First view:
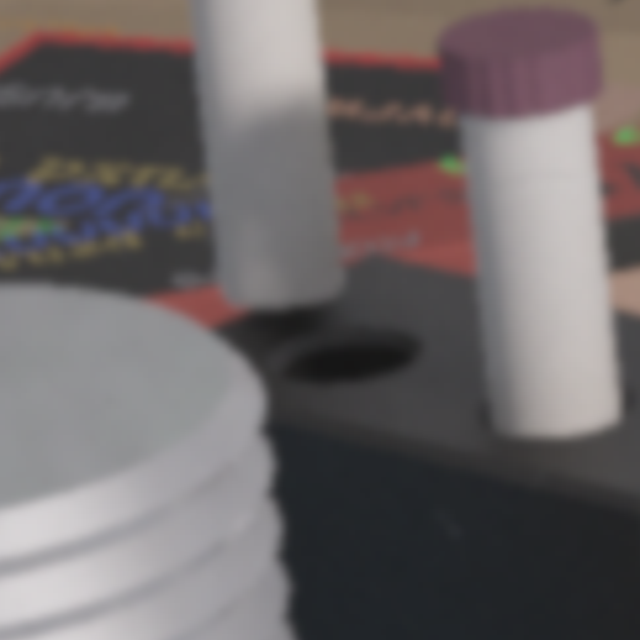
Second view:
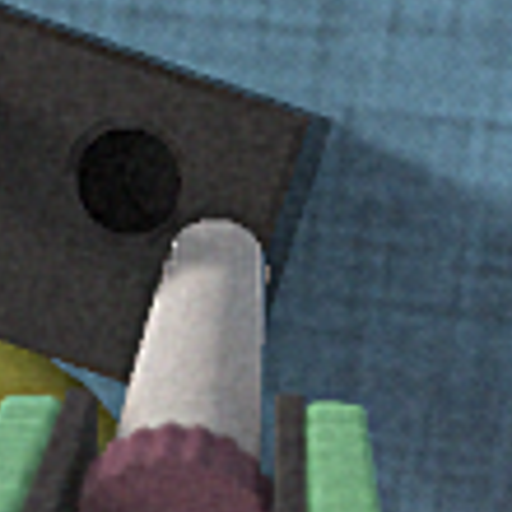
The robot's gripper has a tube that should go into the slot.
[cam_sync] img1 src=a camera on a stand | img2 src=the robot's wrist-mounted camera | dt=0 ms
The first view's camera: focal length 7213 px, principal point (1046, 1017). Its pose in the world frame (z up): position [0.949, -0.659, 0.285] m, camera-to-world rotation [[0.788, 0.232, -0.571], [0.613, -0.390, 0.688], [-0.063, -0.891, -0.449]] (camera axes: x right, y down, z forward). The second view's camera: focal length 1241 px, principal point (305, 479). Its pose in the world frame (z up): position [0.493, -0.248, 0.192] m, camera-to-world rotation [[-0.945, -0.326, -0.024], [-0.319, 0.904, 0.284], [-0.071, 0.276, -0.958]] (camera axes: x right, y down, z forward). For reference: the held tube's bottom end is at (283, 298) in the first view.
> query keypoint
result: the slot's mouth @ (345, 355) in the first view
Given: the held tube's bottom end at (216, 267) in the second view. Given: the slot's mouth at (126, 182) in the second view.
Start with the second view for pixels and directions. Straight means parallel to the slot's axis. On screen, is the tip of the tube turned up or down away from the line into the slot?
up
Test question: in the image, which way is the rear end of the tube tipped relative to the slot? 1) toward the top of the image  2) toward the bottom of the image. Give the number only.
2
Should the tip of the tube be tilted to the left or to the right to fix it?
The tip should be tilted to the right.
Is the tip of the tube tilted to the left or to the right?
The tip is tilted to the left.
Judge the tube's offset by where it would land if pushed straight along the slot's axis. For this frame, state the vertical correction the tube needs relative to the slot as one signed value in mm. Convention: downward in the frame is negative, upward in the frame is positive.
+9.0 mm
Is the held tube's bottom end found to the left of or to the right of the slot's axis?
Right
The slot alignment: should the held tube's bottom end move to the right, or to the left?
Left
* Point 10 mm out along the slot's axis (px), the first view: (333, 250)
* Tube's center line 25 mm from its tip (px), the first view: (254, 24)
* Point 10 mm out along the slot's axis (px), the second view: (105, 186)
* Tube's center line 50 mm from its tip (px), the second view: (184, 472)
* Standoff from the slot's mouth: 1.4 mm
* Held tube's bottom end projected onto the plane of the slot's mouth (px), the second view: (218, 265)
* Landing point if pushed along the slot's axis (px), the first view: (285, 311)
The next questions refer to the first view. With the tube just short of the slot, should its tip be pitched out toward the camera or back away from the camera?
Back away from the camera
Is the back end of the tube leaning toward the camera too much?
No
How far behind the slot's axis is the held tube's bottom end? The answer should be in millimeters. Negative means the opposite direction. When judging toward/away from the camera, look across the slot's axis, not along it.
+12.5
